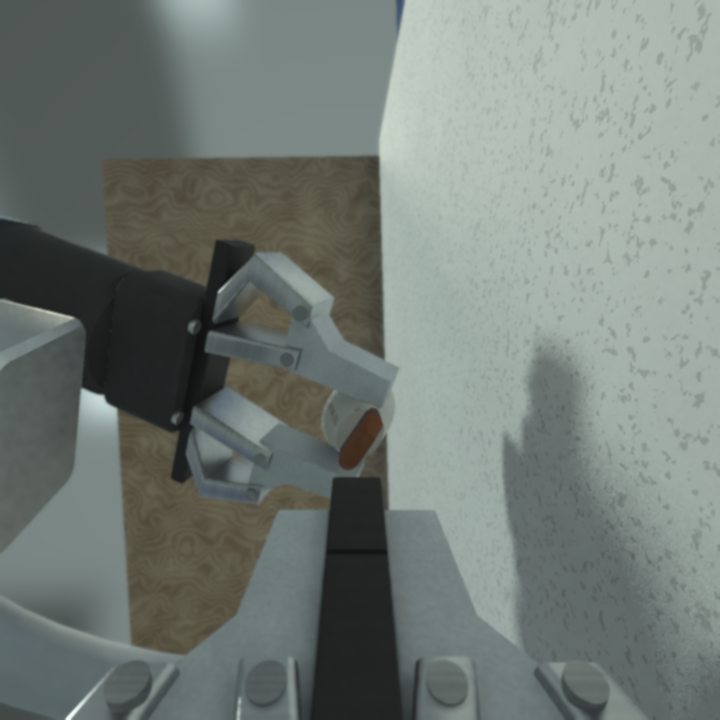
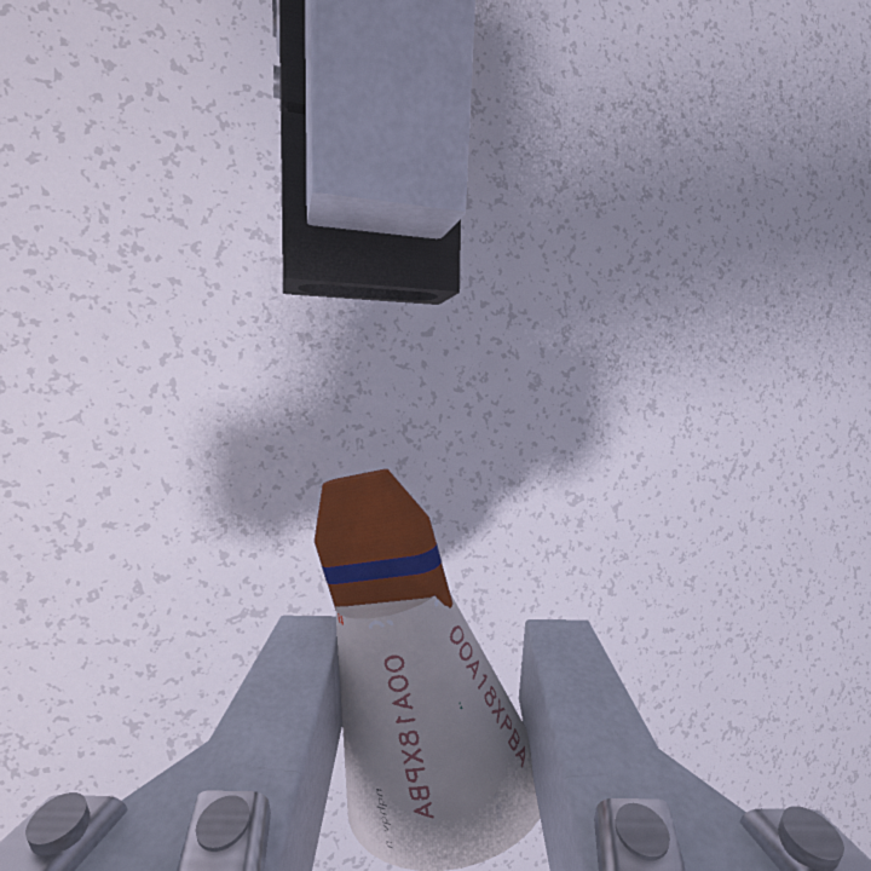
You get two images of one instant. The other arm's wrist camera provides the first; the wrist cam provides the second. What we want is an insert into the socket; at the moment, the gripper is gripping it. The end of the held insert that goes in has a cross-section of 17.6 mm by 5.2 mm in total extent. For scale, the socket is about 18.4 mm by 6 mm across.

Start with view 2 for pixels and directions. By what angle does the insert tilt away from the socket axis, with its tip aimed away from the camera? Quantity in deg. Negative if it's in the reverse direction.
-2.0
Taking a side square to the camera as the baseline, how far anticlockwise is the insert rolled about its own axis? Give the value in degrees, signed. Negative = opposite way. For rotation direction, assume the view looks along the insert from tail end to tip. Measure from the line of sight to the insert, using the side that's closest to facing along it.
+28.7
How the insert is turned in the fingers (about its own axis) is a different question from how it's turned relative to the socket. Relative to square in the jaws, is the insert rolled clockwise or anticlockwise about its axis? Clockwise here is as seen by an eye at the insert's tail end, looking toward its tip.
anticlockwise
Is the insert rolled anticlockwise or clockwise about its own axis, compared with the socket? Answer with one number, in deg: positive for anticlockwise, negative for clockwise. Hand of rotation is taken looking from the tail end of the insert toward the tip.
+34.4
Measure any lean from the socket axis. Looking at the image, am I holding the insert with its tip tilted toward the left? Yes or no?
Yes
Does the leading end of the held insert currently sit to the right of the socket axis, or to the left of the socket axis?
left
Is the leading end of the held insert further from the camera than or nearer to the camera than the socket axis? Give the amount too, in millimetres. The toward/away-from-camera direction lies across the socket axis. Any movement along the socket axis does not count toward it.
0.8 mm further
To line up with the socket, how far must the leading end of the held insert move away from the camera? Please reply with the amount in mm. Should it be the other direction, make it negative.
-0.8
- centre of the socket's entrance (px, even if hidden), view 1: [356, 522]
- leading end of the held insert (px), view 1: [361, 450]
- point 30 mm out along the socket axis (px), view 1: [356, 445]
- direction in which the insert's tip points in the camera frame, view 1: [0.01, 0.07, -1.00]
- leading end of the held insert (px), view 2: [354, 476]
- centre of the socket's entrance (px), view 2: [370, 293]
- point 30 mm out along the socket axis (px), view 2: [369, 517]
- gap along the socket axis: 24.4 mm
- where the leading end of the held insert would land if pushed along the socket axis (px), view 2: [354, 293]
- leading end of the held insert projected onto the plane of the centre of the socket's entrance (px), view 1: [362, 515]
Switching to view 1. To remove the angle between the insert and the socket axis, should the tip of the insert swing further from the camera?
yes
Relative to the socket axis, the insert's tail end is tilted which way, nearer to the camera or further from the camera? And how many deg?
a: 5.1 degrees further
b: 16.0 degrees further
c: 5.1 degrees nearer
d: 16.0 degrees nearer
b
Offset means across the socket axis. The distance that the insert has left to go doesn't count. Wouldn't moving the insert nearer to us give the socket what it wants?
No
